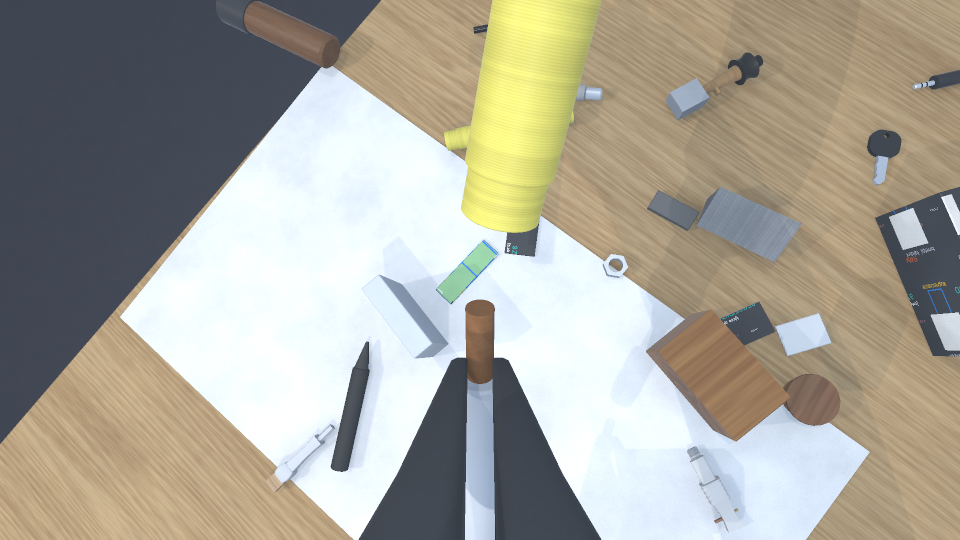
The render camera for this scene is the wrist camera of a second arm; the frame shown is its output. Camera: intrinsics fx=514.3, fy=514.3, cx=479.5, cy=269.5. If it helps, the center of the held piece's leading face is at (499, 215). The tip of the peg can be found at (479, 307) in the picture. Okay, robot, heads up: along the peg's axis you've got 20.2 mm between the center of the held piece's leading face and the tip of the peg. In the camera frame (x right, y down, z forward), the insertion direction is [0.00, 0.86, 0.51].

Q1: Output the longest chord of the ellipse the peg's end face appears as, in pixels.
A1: 29 px

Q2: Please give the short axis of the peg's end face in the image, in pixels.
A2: 17 px

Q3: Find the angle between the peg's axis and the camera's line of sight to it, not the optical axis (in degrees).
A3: 55.0 degrees

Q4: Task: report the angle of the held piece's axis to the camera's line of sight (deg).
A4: 67.0 degrees

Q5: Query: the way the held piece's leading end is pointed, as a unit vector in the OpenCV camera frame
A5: [-0.18, 0.85, 0.49]

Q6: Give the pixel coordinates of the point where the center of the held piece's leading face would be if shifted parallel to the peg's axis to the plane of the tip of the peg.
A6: (497, 301)

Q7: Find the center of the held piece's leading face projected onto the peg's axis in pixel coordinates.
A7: (479, 220)

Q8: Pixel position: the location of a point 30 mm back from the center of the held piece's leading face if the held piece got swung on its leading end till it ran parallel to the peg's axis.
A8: (503, 47)

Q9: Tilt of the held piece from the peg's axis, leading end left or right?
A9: left

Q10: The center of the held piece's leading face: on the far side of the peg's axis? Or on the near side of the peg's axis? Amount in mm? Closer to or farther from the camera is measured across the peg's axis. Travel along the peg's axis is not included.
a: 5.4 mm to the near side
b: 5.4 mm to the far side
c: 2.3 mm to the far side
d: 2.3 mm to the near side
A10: c

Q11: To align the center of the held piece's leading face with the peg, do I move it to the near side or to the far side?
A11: near side

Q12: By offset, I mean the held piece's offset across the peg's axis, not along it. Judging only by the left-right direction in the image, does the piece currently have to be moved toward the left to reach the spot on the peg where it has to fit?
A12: Yes

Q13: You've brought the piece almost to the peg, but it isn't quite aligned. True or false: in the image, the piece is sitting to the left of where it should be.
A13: False
